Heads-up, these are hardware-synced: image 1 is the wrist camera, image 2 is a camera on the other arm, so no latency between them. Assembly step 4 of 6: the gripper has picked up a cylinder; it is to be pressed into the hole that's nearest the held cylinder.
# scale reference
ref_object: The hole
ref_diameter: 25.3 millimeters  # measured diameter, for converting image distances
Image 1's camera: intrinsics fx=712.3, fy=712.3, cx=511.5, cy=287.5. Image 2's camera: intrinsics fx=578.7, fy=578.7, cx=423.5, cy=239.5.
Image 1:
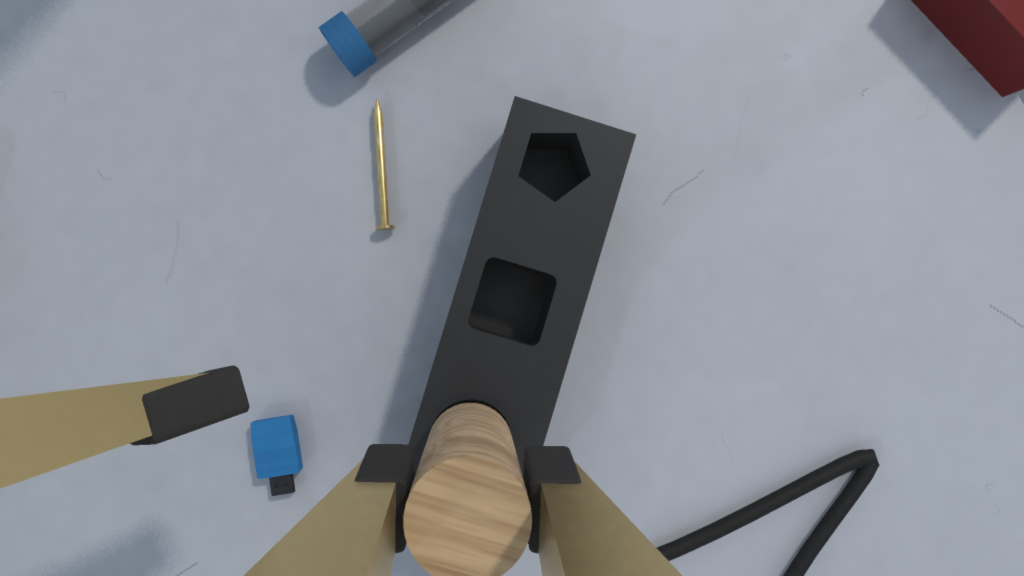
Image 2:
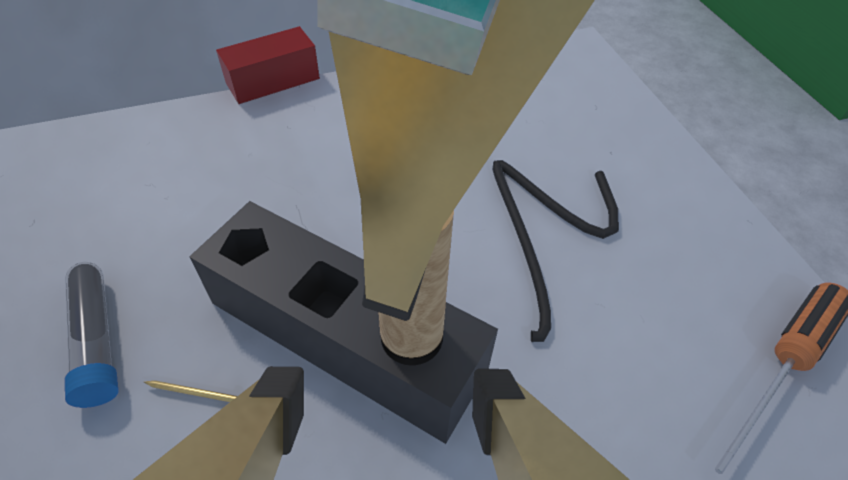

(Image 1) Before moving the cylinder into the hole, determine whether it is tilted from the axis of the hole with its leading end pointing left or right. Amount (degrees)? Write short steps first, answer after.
Leading end at [470, 445]
50 mm back along its center line: [468, 490]
If it were straight, that would be at [469, 490]
The difference has a component of 0.3 px left
At about 4.43 px/mm, that's 0.3 / 4.43 = 0.1 mm
Its rear end leans asin(0.1 / 50) = 0° that way
So: 0 degrees
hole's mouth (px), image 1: [470, 440]
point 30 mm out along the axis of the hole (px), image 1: [470, 463]
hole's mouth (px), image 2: [411, 336]
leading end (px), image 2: [411, 328]
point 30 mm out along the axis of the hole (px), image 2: [412, 296]
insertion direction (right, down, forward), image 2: [-0.02, 0.62, 0.78]
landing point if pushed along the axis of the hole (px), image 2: [411, 336]
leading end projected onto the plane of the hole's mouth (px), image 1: [470, 440]
